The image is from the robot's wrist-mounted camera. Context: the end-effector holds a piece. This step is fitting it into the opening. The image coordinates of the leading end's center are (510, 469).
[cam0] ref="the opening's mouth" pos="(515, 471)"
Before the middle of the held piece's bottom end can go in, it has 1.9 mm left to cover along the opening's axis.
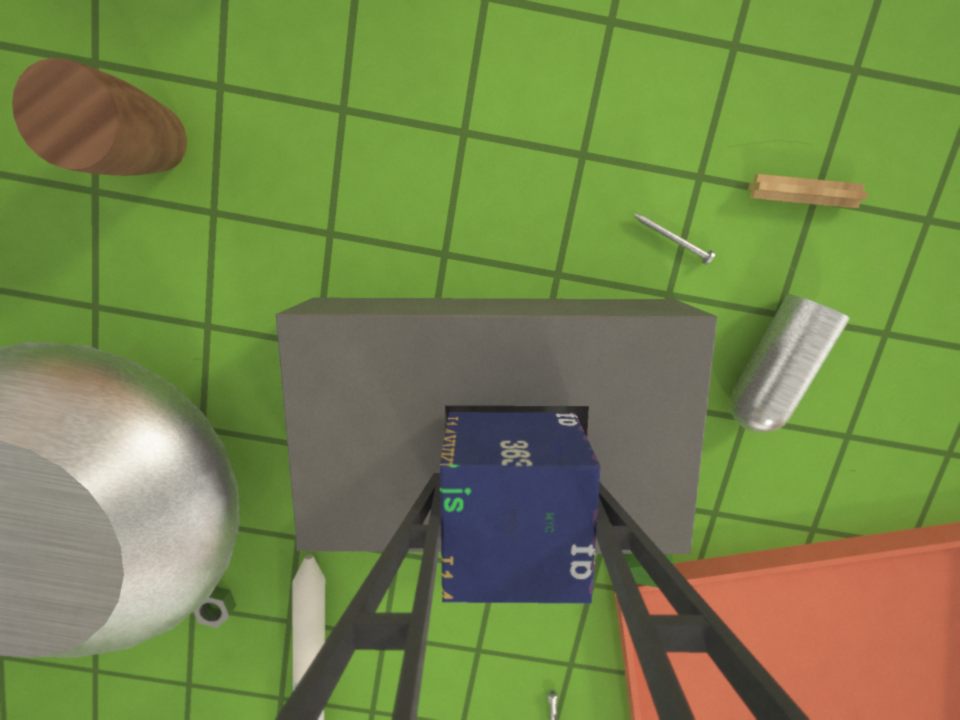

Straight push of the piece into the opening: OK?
Yes. It's lined up and straight, so push it straight in.

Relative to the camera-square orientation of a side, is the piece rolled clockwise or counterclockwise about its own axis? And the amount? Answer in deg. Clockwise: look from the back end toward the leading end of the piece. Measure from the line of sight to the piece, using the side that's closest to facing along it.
Clockwise, 7°
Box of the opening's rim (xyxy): [444, 405, 588, 534]
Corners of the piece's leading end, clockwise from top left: (451, 413), (572, 414), (566, 521), (452, 521)
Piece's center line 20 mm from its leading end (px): (514, 502)
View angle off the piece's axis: 26°
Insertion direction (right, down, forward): [0.01, -0.25, 0.97]
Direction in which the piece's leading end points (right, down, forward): [0.01, -0.25, 0.97]
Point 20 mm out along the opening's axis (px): (519, 505)
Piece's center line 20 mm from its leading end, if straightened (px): (514, 502)
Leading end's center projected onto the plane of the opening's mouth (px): (510, 466)
